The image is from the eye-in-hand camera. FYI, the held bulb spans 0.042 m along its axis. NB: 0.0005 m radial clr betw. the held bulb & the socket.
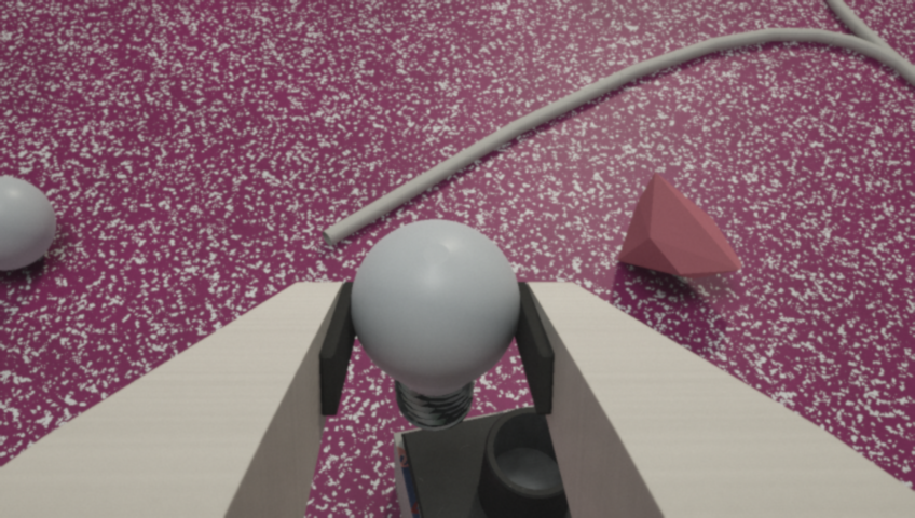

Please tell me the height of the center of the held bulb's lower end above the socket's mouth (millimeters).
6.6

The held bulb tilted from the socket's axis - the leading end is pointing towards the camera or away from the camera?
Away

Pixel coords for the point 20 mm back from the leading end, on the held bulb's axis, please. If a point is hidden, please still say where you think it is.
(435, 338)

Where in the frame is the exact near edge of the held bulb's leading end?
(427, 431)

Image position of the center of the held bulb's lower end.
(434, 396)

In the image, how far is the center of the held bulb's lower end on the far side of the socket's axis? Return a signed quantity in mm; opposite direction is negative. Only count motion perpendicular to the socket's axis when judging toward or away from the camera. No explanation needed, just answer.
+3.5

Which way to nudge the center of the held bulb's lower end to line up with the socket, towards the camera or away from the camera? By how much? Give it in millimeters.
3.5 mm towards

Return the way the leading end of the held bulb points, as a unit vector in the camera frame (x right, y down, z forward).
[-0.02, 0.59, 0.81]

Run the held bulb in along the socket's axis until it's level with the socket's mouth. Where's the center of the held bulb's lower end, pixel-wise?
(433, 415)

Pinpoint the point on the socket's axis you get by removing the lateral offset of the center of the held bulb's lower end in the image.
(539, 432)

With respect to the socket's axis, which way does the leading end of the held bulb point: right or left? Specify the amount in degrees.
1° right

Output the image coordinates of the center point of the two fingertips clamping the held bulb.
(435, 306)

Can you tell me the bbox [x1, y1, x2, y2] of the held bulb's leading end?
[396, 363, 471, 431]

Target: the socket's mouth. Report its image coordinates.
(535, 449)

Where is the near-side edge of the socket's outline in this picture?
(530, 488)

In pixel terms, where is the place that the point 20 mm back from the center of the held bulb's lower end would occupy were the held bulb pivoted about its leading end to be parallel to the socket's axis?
(437, 332)
